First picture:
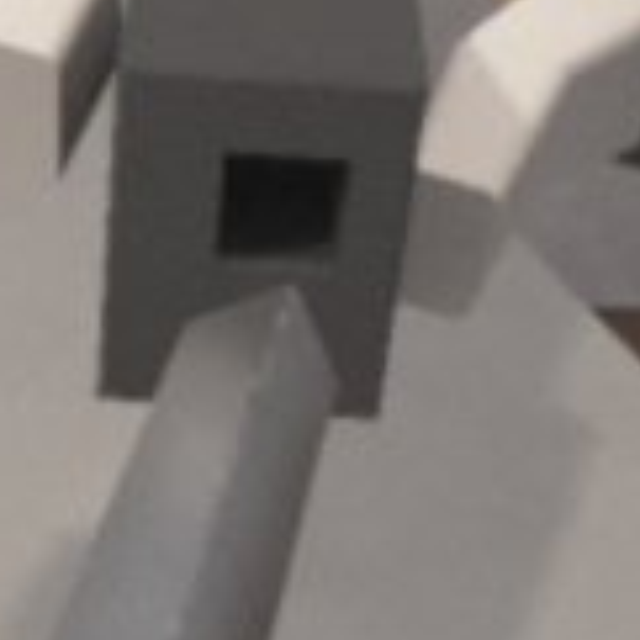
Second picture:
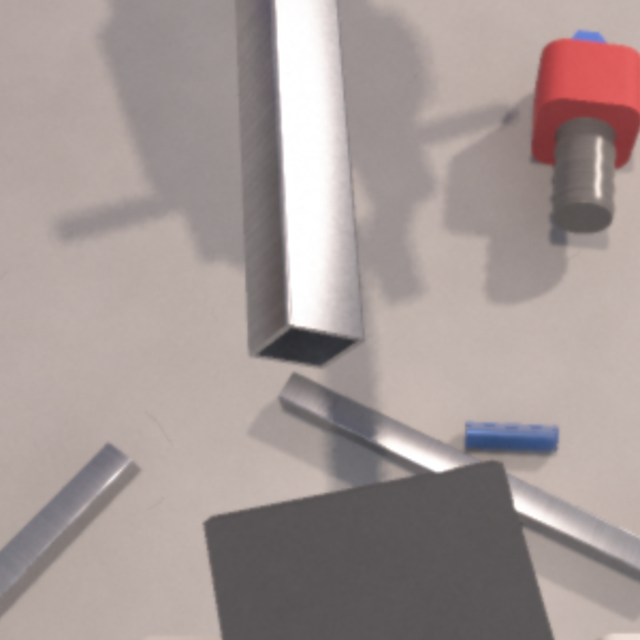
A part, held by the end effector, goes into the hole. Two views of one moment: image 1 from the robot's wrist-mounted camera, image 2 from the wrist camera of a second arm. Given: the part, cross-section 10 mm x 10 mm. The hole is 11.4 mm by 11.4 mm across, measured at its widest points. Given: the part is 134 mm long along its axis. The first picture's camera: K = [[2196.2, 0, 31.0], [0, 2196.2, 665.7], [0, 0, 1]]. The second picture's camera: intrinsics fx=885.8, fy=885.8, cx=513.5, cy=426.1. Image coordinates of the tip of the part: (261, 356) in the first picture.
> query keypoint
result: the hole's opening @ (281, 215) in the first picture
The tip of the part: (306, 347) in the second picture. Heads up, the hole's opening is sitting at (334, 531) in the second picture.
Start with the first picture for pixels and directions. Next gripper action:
Swing the part's rear end 7 deg right and 6 deg away from the camera, pivoting on its tip. Roll it 30 deg clockwise, as seen from its rear end. Move the part 1.6 mm right and 1.9 mm toward the camera. Then slide it straight in.
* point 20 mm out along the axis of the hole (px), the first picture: (281, 320)
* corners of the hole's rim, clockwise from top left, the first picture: (223, 151), (352, 160), (337, 276), (212, 267)
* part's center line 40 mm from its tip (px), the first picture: (181, 587)
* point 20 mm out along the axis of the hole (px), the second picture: (297, 361)
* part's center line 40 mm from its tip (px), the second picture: (289, 57)
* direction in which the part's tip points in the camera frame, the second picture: [0.12, 0.95, -0.29]
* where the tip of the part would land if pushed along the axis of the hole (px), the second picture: (347, 534)
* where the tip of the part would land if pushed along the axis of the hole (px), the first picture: (263, 235)
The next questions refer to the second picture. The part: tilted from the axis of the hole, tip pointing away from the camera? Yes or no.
yes
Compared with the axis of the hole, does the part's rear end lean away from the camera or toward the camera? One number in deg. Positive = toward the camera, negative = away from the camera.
5
